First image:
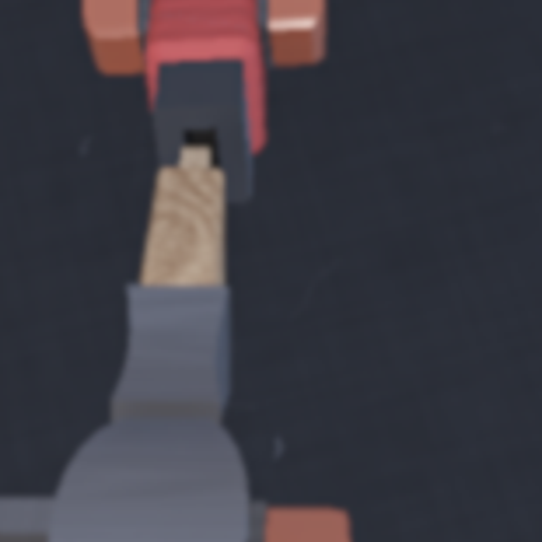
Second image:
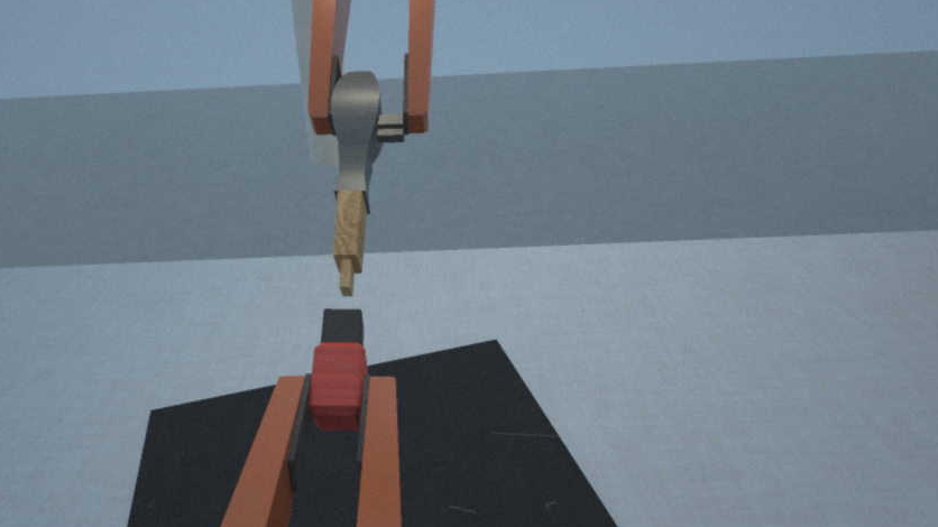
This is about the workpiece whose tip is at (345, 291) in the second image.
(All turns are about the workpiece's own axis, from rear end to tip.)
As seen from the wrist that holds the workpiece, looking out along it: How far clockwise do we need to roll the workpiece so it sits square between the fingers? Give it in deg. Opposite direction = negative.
-0.4
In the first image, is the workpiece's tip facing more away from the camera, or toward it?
away
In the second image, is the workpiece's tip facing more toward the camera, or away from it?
toward
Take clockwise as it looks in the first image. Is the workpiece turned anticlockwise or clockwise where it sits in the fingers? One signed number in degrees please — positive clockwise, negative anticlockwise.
0.4
